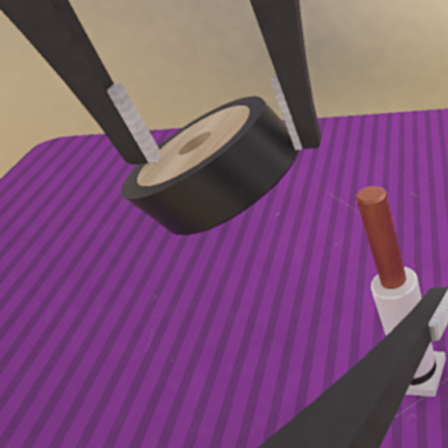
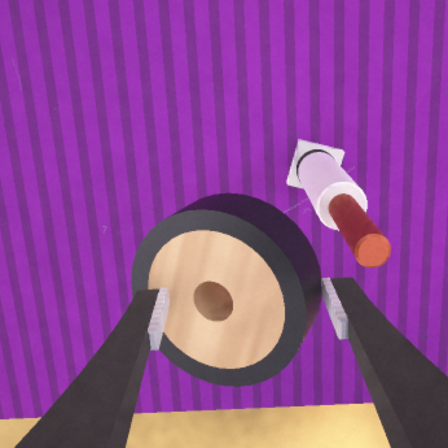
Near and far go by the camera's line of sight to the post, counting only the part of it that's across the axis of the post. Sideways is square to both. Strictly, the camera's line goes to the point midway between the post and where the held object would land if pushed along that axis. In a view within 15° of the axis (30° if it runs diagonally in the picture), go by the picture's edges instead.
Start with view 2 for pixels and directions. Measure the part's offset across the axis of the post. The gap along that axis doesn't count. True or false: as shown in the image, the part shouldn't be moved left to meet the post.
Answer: True

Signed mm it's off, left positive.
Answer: 33 mm

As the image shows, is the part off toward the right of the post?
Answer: No

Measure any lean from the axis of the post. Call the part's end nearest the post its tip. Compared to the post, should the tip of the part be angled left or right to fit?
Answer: Left.
